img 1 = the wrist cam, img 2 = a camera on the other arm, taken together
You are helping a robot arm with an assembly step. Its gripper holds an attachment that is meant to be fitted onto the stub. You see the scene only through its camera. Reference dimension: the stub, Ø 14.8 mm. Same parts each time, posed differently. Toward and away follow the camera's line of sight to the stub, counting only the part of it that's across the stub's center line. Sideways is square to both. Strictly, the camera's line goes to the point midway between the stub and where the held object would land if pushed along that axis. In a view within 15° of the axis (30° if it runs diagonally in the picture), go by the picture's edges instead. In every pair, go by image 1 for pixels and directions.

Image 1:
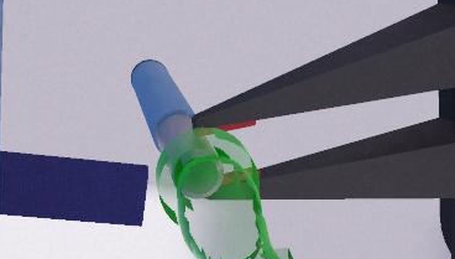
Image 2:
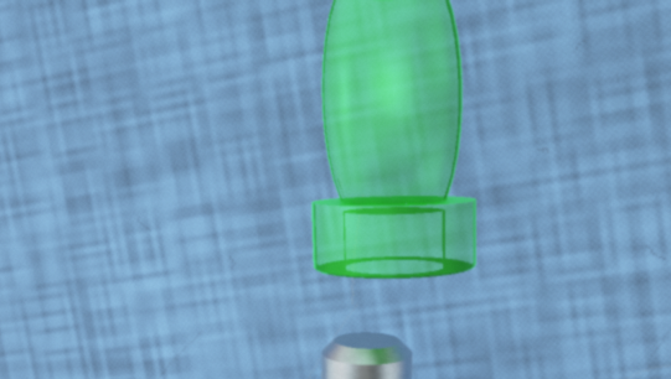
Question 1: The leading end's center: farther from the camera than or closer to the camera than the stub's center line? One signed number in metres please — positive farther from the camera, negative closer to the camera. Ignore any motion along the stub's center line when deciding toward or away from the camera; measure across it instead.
-0.0040
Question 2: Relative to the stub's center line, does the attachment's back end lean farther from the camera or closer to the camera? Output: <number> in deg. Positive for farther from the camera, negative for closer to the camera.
1
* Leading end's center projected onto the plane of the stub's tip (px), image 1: [197, 161]

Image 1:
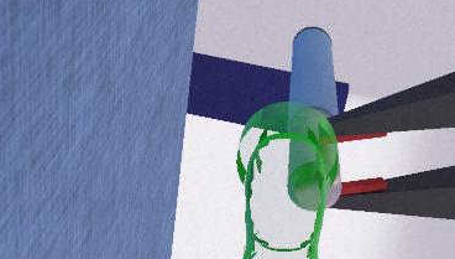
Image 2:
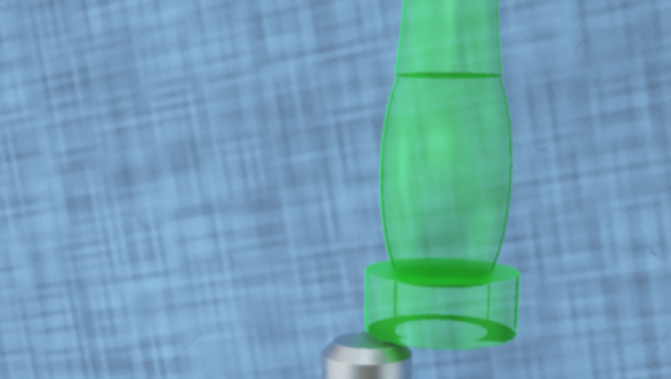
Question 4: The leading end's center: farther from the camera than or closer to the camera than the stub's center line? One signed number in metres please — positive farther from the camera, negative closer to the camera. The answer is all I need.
-0.0120
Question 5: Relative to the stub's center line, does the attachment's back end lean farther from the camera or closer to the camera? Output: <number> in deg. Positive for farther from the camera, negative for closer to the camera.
0
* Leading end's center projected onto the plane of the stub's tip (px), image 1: [288, 147]
